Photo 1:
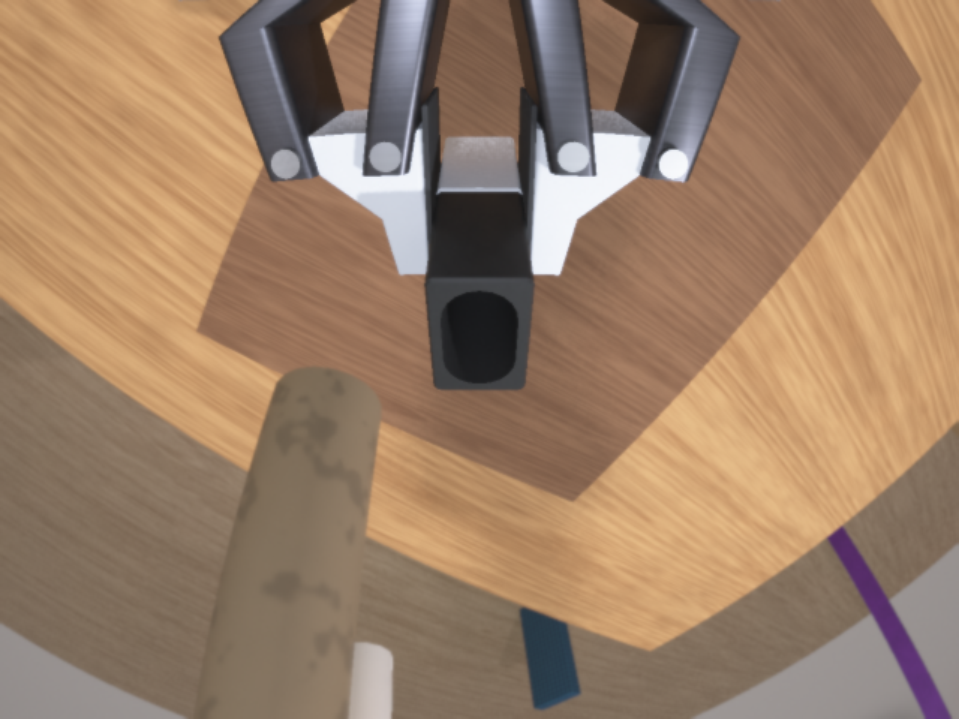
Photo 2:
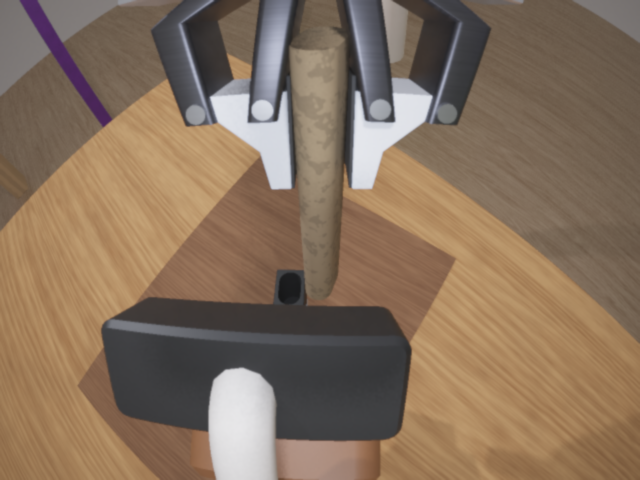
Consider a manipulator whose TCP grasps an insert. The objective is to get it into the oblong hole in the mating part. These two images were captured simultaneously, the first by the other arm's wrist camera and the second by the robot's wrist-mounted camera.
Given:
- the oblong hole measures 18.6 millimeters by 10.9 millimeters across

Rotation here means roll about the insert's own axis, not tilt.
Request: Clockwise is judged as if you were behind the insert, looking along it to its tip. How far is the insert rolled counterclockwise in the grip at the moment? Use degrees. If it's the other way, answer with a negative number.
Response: -20
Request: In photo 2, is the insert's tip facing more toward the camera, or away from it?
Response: Away
